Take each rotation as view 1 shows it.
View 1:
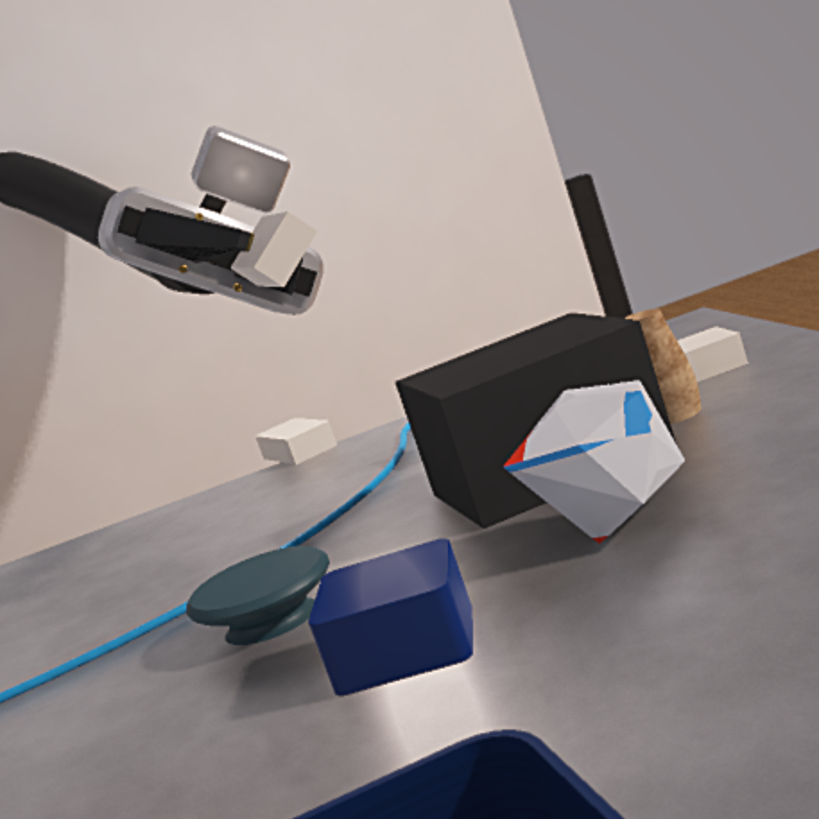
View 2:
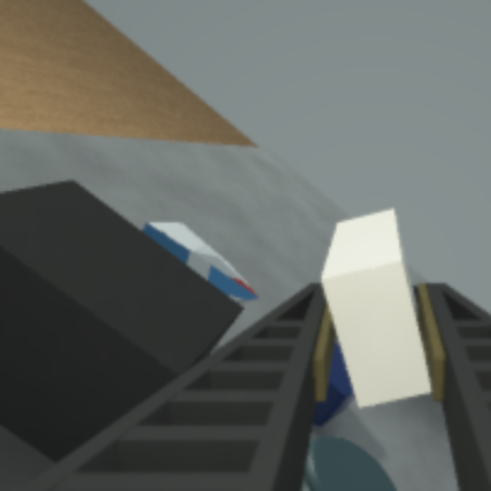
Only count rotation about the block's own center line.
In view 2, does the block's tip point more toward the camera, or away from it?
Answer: away
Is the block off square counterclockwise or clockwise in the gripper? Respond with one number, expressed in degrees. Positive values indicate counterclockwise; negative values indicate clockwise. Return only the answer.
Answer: -14
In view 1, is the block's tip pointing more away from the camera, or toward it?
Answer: toward
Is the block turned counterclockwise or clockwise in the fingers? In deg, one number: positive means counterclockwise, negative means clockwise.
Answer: -14
